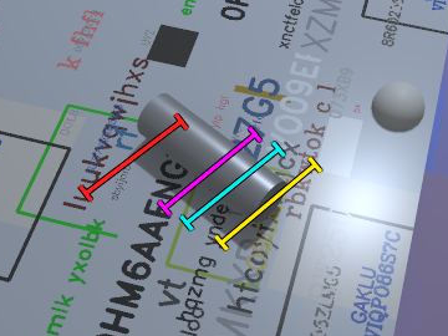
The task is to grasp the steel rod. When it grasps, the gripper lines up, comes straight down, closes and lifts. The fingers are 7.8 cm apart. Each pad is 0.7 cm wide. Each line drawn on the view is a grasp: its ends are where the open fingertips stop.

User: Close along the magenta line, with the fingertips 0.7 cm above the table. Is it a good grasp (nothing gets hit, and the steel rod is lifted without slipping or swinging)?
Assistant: Yes.
